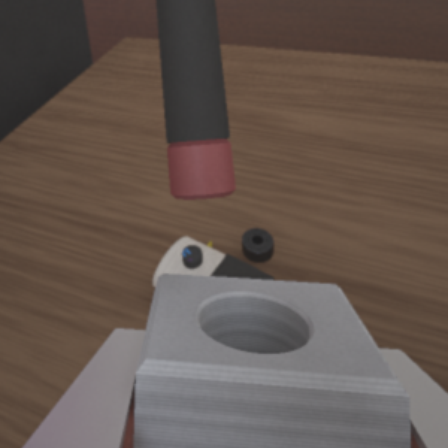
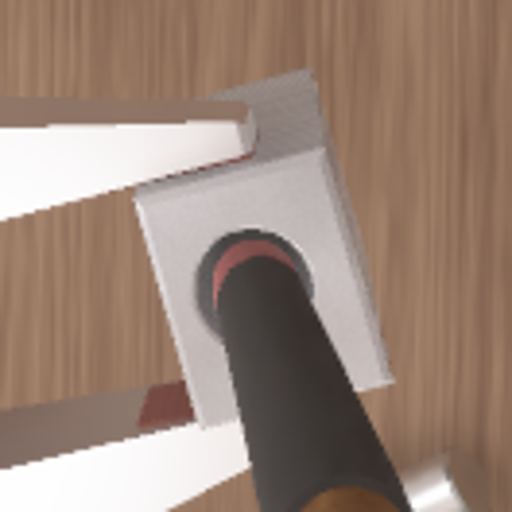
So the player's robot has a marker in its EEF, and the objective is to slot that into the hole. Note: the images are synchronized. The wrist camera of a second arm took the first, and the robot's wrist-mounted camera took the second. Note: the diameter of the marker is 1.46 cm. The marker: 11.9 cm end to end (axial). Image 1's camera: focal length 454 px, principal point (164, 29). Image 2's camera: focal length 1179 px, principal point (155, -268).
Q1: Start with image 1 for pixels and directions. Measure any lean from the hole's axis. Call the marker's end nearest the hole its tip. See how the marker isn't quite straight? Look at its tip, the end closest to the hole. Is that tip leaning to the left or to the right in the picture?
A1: Right
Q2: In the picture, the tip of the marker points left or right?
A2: right
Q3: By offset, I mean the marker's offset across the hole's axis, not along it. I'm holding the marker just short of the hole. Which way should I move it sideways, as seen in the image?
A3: Right.
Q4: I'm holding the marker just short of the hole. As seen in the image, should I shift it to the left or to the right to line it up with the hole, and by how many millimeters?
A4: To the right, 10.8 mm
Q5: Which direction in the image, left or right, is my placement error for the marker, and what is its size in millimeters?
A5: Left, 10.8 mm
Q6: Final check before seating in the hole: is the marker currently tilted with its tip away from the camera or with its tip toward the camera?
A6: It is tilted with its tip 8° toward the camera.
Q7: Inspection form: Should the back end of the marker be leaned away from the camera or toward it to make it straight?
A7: The back end should be leaned 8° toward the camera.
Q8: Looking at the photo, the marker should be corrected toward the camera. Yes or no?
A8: Yes
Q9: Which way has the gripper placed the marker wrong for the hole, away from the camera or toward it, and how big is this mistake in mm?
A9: Away from the camera, 2.9 mm.
